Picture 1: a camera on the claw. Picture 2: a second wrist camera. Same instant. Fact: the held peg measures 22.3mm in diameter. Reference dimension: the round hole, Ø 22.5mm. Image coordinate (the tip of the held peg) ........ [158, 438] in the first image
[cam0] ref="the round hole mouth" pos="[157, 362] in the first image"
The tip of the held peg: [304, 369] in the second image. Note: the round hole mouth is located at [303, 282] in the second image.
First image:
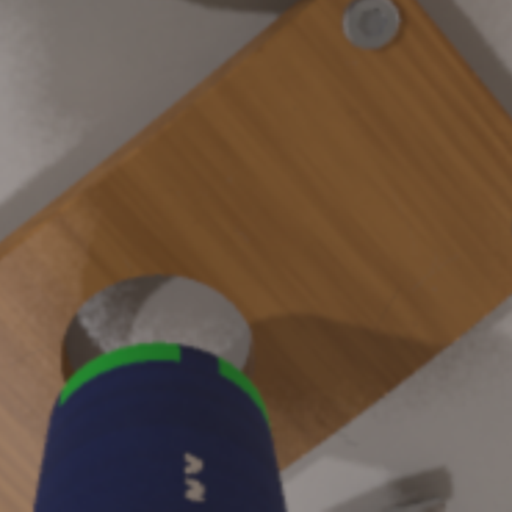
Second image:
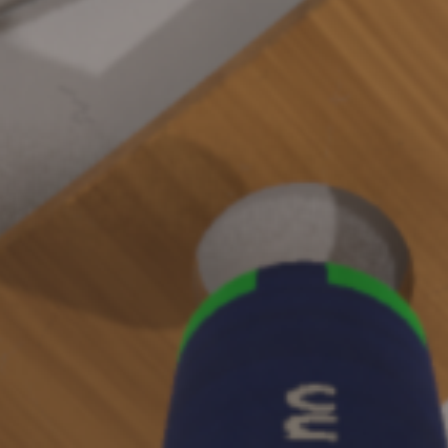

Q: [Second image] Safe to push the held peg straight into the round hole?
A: Yes. It's lined up and straight, so guide it straight in.
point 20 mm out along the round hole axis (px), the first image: [158, 448]
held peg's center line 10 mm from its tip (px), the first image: [159, 490]
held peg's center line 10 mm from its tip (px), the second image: [304, 429]
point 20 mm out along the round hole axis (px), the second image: [304, 381]
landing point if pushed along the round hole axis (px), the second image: [303, 282]
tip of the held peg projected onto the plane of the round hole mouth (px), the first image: [158, 362]

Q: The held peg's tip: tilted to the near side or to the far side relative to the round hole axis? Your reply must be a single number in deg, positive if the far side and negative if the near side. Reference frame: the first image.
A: 0.0
